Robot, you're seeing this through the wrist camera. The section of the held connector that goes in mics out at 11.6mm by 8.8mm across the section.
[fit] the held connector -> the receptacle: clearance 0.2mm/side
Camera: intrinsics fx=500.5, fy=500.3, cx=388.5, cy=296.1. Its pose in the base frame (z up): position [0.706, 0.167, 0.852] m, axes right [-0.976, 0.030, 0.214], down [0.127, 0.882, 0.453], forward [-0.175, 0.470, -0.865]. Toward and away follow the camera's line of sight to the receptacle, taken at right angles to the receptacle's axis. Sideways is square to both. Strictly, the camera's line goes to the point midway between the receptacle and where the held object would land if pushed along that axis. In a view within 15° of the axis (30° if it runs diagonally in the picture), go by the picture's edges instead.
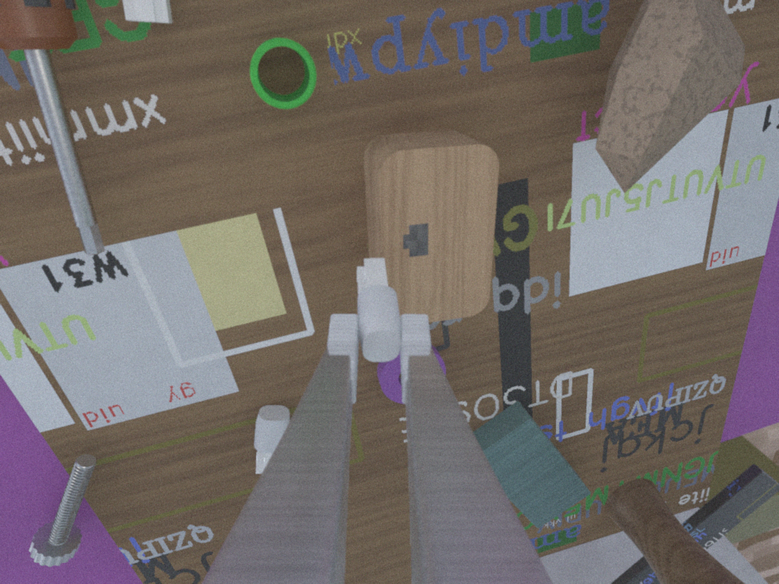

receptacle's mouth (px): (418, 240)
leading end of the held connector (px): (373, 271)
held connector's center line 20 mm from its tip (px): (378, 313)
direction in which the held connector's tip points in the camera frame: [-0.09, -0.67, 0.73]
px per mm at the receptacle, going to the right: 2.9
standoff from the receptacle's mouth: 9 mm
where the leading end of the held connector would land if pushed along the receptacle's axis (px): (368, 260)
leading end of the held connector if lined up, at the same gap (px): (426, 250)
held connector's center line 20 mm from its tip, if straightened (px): (386, 299)
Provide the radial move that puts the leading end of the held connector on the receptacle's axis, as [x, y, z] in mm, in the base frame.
[-18.1, -5.5, 0.0]
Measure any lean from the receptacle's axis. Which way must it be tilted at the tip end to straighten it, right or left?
left
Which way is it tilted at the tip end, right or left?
right
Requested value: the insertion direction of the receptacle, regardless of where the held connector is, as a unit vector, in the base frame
[0.00, 0.00, -1.00]
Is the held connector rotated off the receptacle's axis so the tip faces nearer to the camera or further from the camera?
nearer
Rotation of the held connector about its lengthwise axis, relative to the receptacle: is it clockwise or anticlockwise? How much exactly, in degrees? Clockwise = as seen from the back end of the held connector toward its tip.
clockwise, 2.0 deg
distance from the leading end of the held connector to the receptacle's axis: 19 mm
